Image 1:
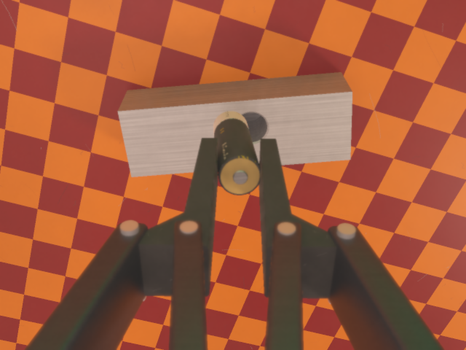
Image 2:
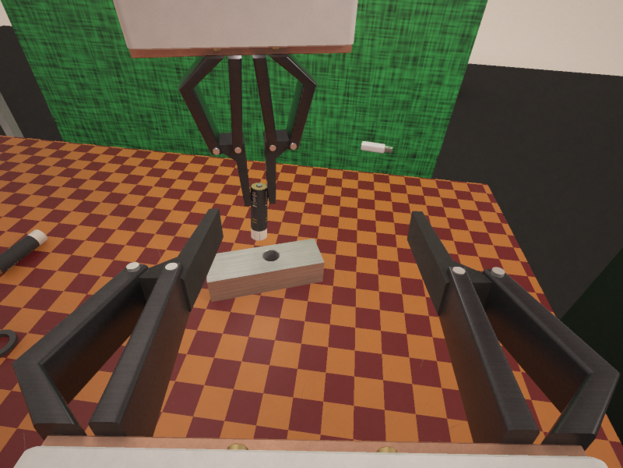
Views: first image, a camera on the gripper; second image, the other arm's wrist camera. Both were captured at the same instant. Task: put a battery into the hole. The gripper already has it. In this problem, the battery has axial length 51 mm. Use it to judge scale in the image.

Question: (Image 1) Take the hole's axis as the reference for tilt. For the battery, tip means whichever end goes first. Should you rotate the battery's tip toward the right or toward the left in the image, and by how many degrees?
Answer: Toward the right, 3.7°
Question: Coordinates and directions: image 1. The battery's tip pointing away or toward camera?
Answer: away
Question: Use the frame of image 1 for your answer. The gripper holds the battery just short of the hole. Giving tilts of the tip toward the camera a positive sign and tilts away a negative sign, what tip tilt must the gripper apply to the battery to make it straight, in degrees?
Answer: +5.6°
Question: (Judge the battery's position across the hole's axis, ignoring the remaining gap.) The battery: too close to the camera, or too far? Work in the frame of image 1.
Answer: Too close
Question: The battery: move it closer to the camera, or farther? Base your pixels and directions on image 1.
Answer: Farther
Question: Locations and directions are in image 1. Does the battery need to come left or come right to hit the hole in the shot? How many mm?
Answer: Right, 8.9 mm
